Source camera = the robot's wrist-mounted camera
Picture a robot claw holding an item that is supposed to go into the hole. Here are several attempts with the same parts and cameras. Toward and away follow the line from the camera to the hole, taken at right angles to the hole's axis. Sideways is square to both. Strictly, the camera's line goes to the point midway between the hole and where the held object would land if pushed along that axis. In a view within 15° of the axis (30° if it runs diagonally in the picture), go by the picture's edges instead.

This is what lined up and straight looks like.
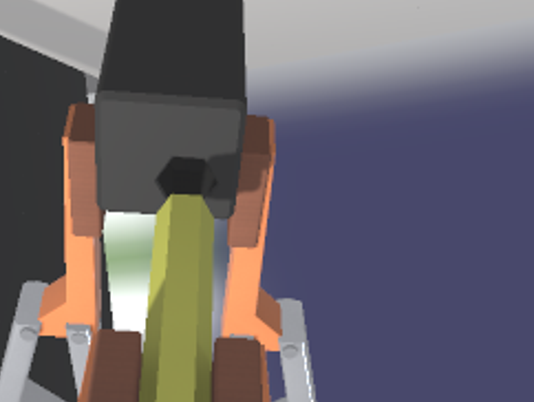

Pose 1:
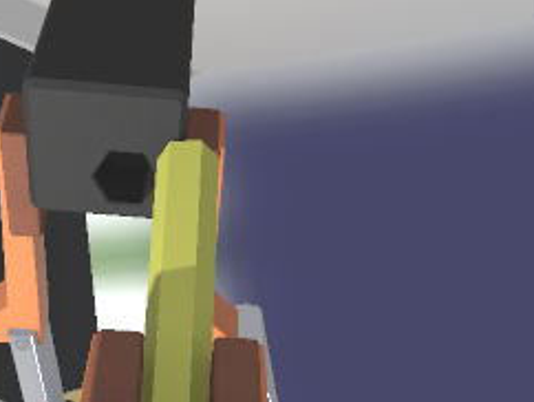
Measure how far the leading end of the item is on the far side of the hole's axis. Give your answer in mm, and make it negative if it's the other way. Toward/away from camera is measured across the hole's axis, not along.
-8

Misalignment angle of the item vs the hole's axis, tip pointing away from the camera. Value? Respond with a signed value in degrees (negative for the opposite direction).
-19.1
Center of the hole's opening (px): [126, 179]

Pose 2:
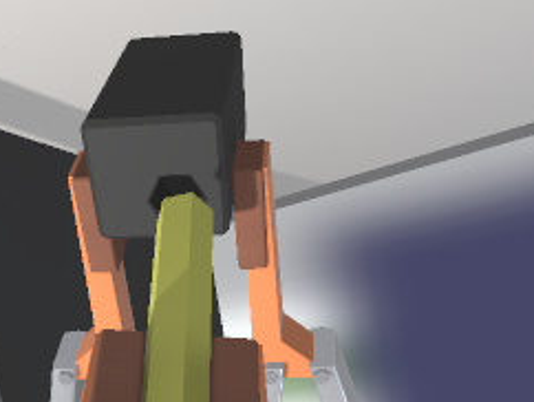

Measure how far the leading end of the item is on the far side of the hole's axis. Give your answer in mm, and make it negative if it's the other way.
-6

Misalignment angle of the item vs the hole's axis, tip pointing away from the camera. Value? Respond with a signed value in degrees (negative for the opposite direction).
-6.1
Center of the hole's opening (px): [177, 200]

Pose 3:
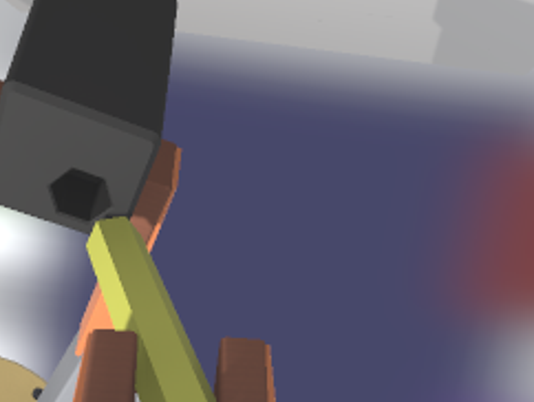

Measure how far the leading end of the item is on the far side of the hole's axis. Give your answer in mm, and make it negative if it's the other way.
+8

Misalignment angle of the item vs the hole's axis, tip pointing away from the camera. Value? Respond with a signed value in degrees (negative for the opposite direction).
+13.0
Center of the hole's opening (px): [81, 197]

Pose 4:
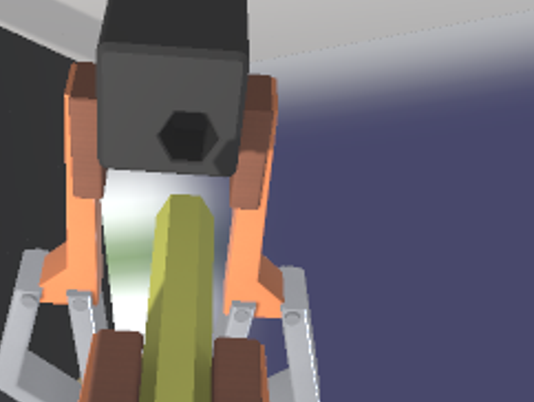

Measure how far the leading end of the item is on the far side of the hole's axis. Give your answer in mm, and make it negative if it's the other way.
+7

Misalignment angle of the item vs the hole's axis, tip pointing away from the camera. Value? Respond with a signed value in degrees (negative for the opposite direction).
0.0
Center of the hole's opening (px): [188, 138]

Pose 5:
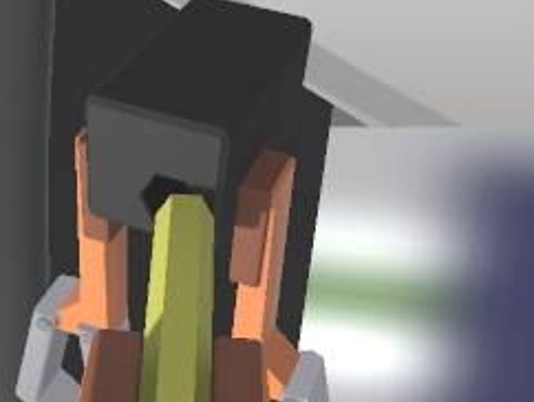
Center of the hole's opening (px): [169, 203]

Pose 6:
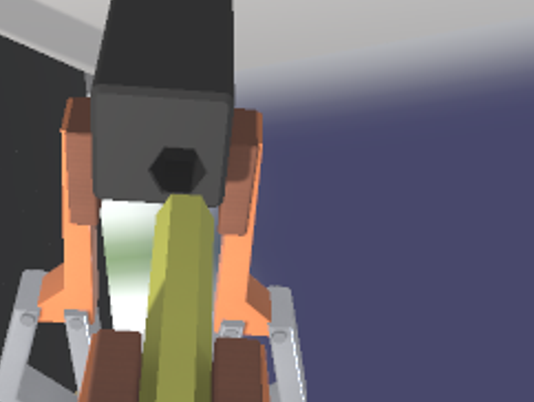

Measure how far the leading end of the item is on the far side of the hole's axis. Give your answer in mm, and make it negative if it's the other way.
-4

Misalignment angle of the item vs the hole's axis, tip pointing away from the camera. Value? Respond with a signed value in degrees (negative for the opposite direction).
0.0
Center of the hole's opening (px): [178, 171]

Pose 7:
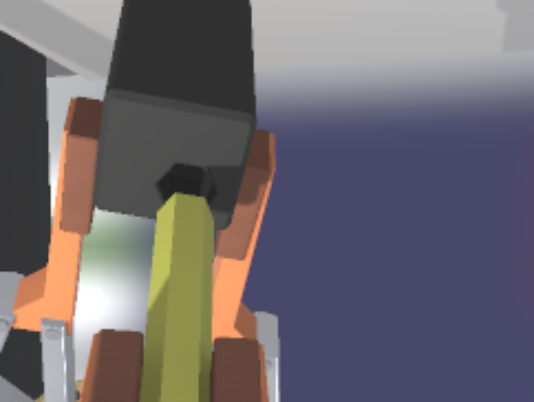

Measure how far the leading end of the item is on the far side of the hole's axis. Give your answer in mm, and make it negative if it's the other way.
0

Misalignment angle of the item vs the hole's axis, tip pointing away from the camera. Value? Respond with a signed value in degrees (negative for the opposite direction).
0.0
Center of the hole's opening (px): [187, 190]
